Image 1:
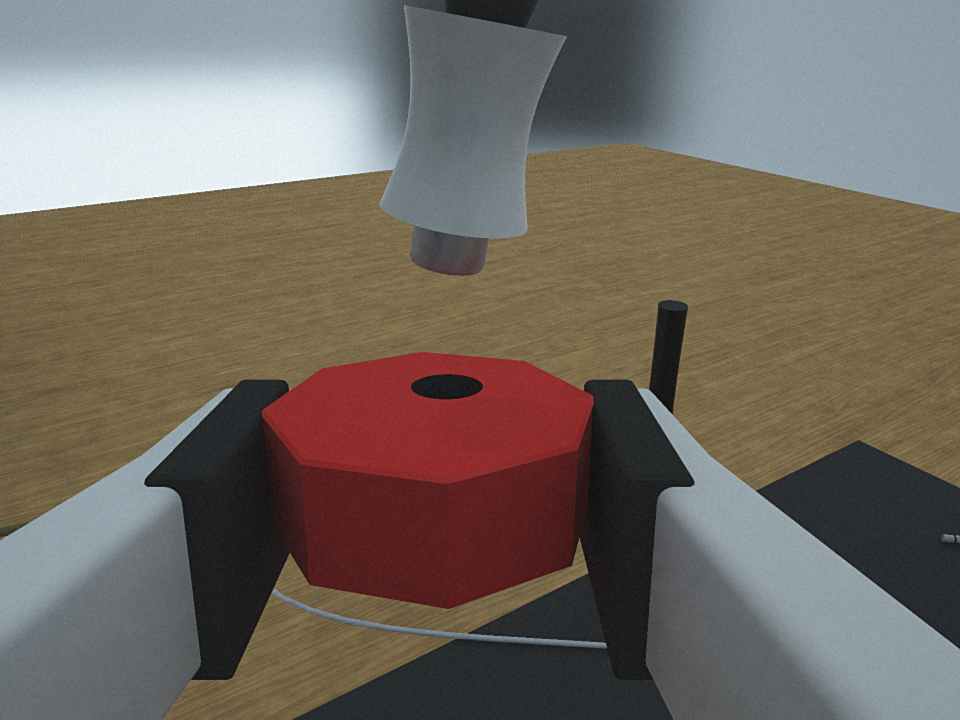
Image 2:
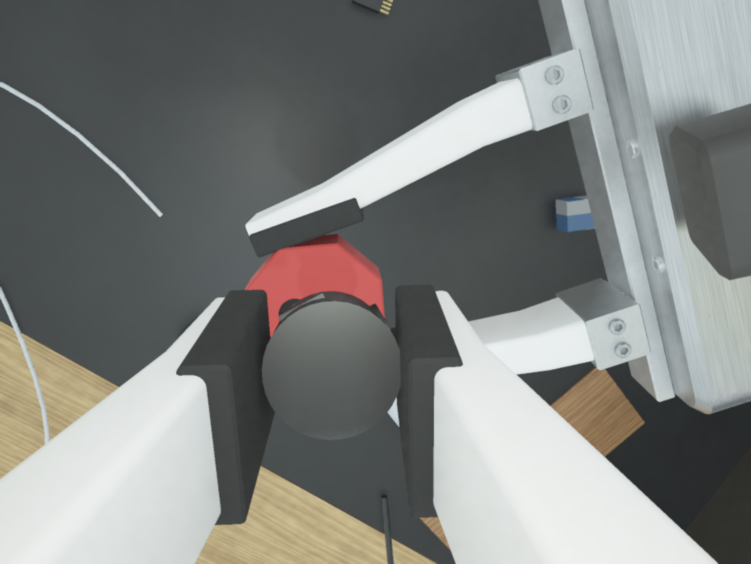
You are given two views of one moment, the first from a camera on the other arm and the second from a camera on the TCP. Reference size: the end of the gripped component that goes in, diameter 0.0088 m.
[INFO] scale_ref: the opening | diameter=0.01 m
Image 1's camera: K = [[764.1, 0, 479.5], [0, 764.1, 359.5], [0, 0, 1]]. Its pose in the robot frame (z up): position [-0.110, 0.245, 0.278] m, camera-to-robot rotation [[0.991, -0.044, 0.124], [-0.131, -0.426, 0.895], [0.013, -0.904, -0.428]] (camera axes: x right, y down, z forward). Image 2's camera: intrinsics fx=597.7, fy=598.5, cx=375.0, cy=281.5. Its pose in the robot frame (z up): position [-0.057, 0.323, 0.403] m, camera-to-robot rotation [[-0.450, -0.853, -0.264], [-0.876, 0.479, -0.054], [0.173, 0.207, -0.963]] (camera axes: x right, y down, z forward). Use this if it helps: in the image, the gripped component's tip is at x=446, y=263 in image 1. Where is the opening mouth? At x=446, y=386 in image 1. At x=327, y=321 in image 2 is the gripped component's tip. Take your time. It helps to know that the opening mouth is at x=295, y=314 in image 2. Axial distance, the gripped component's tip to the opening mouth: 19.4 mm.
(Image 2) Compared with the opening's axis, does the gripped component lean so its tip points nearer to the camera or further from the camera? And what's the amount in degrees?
11 degrees further
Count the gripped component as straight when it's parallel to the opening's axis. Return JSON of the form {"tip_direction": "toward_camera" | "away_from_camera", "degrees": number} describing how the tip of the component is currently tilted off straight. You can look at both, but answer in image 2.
{"tip_direction": "away_from_camera", "degrees": 11}
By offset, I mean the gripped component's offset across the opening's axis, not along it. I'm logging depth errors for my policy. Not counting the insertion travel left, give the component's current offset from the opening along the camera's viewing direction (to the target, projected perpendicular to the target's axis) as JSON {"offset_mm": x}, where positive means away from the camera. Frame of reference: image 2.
{"offset_mm": -5.5}
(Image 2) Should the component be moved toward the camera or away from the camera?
away from the camera
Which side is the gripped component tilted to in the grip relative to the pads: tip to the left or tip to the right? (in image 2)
Left
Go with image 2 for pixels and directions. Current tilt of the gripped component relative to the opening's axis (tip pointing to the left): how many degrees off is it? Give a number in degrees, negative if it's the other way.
0
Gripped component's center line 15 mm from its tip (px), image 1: x=467, y=133
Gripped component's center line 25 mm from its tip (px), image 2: x=329, y=336
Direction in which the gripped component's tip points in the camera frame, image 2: [-0.09, -0.07, 0.99]
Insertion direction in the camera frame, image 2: [-0.06, -0.26, 0.96]
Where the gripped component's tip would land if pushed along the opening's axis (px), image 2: x=328, y=300
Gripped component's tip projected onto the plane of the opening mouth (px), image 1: x=447, y=416
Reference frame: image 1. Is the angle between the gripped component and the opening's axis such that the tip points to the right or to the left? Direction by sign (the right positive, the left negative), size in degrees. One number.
-9
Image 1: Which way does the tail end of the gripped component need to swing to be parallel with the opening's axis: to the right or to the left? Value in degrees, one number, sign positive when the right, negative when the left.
-9
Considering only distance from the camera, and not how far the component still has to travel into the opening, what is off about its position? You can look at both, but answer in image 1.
It is too close to the camera
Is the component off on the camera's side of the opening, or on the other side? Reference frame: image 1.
the camera's side
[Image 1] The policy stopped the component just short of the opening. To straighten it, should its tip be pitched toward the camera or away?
Its tip should be pitched toward the camera.
